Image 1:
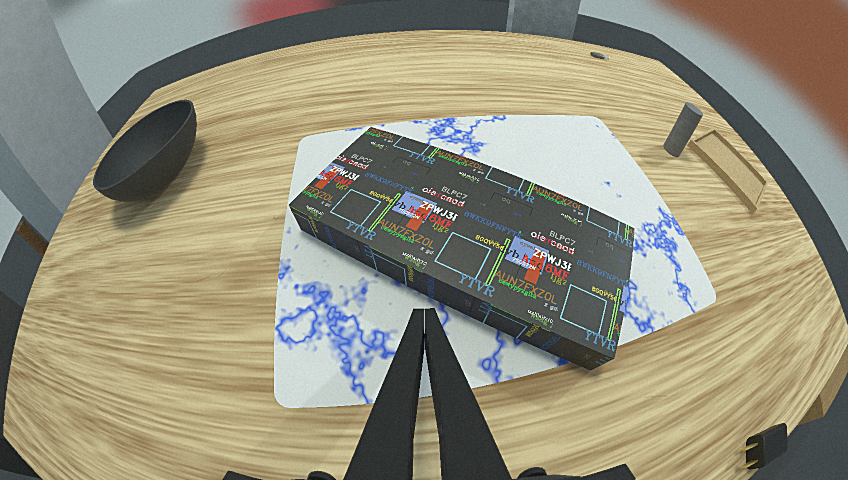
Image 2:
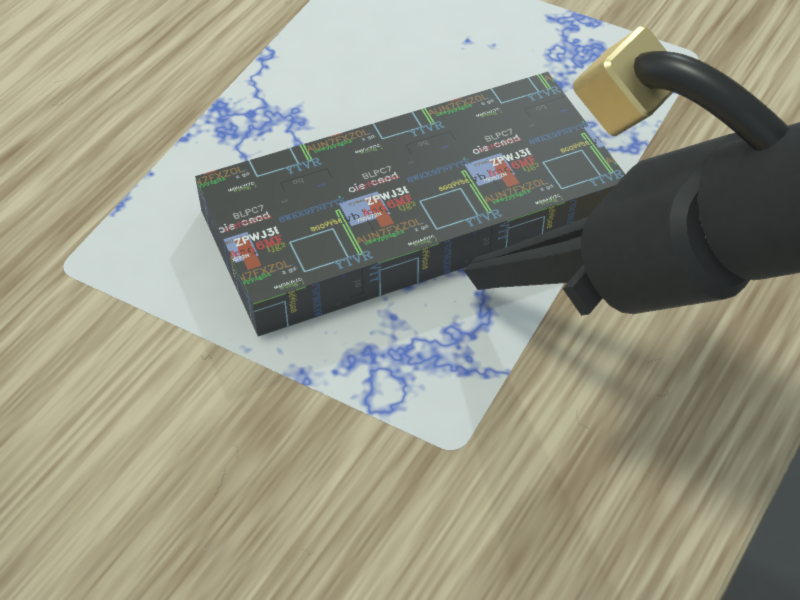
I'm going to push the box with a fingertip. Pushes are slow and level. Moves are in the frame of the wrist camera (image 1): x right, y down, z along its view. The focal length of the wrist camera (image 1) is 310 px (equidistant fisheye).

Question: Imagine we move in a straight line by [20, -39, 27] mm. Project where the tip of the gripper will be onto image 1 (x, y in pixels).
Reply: [459, 239]

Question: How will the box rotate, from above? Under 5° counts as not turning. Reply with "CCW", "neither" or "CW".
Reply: neither
